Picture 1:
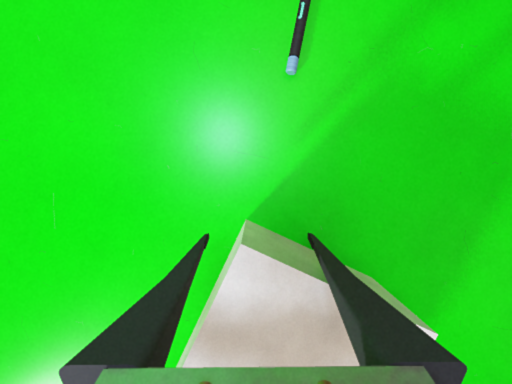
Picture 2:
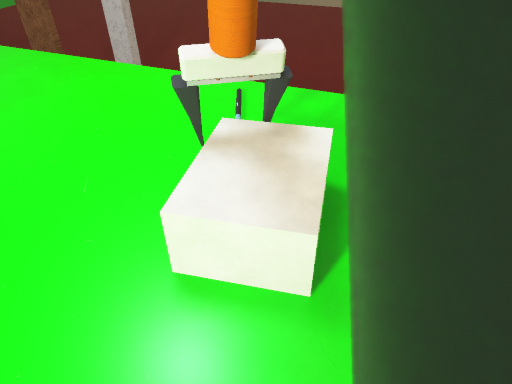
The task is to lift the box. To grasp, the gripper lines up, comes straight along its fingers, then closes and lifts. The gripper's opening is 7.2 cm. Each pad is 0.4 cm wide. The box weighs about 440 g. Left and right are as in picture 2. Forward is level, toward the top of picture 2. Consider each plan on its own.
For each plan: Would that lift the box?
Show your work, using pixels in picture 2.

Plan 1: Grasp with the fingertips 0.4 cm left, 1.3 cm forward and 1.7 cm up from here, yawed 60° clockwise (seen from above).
Open fingertips: (212, 115) and (248, 135)
Their height above the table: 5.9 cm
Way in: a finger hits the box at (244, 125).
Answer: No

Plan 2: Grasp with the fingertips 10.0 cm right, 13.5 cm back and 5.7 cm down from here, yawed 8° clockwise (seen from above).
Open fingertips: (290, 255) and (357, 251)
Their height above the table: -1.5 cm
Way in: a finger hits the box at (299, 205).
Answer: No
